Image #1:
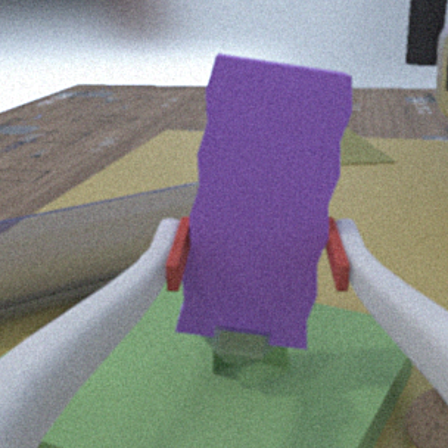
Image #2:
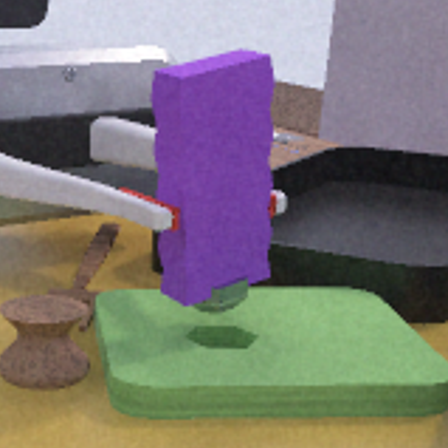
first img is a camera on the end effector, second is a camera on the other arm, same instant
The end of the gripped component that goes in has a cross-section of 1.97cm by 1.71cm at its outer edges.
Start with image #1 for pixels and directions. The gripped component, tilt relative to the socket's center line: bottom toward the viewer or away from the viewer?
Toward
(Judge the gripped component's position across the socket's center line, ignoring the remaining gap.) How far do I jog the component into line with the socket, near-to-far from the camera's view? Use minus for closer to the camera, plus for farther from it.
+8 mm
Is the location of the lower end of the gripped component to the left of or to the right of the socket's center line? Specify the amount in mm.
Left, 3 mm
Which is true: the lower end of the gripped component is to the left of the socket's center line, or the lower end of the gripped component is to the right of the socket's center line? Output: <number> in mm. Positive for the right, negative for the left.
-3
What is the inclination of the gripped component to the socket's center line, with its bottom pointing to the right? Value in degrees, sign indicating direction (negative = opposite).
-9
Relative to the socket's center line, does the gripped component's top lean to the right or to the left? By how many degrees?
Right, 9°
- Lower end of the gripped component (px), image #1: (237, 353)
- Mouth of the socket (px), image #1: (251, 360)
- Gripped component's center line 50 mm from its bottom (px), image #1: (270, 144)
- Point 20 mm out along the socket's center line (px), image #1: (251, 287)
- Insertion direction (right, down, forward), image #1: [0.00, 0.94, 0.33]
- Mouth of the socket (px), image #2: (221, 336)
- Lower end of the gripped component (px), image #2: (215, 305)
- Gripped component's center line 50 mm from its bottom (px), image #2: (213, 130)
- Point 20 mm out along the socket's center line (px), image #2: (227, 268)
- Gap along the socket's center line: 7 mm
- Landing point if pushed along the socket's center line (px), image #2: (214, 327)
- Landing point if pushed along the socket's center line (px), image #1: (238, 378)
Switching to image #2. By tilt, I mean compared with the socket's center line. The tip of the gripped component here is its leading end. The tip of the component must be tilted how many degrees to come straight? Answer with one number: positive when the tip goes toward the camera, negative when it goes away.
+8°
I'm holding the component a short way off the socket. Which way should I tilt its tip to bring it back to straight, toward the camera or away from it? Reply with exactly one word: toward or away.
toward
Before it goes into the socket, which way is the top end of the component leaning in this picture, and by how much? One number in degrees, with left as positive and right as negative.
5°
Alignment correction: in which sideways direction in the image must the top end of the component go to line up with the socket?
Right
